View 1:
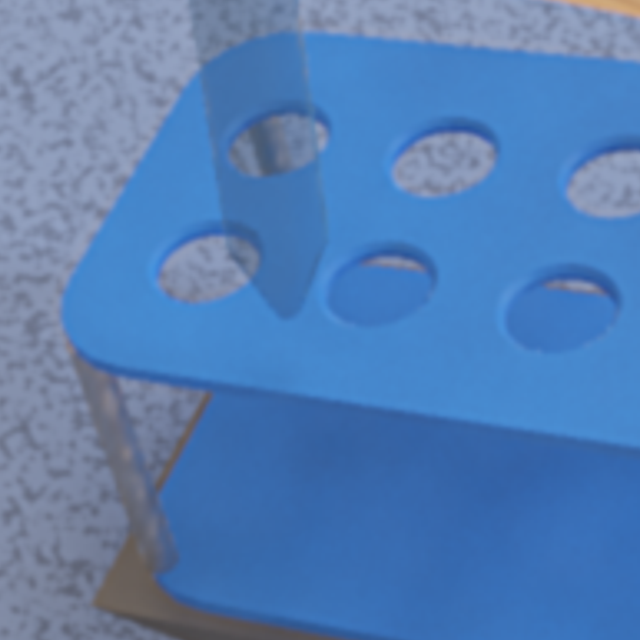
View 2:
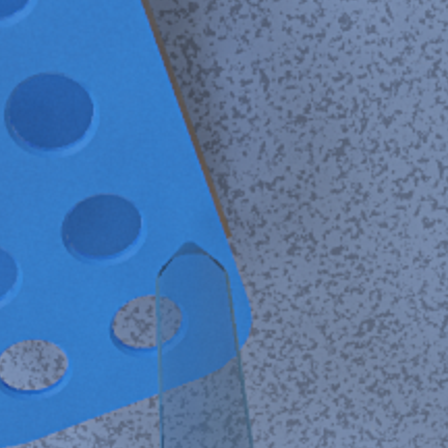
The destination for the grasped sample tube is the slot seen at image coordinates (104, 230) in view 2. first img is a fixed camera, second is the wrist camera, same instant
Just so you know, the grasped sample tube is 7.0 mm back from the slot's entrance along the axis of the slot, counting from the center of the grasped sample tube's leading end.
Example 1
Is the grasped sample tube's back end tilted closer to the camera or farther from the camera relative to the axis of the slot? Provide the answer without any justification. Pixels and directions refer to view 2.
closer

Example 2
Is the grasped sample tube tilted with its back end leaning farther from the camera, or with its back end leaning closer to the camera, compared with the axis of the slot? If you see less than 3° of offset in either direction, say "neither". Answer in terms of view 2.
neither
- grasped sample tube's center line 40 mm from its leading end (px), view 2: [202, 398]
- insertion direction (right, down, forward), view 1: [0.26, 0.75, 0.61]
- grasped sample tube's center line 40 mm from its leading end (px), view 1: [249, 41]
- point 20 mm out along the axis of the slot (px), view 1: [345, 167]
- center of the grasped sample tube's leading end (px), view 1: [287, 311]
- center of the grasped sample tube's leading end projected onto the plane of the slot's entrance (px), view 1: [299, 351]
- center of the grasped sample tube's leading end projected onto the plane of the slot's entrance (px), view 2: [182, 228]
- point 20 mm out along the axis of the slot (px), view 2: [118, 294]

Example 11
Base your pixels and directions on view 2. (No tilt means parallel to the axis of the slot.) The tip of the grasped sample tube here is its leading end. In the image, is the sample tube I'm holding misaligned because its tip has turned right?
Yes

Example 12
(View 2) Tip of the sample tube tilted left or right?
Right

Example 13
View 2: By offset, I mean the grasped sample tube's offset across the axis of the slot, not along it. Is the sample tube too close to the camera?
No.

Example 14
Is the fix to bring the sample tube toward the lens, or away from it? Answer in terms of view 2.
Toward the lens, 4.0 mm.
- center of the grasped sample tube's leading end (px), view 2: [189, 248]
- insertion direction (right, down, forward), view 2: [-0.21, -0.56, 0.80]
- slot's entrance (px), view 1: [376, 283]

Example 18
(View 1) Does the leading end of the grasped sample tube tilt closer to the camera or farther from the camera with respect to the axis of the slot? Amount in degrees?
closer, 5°
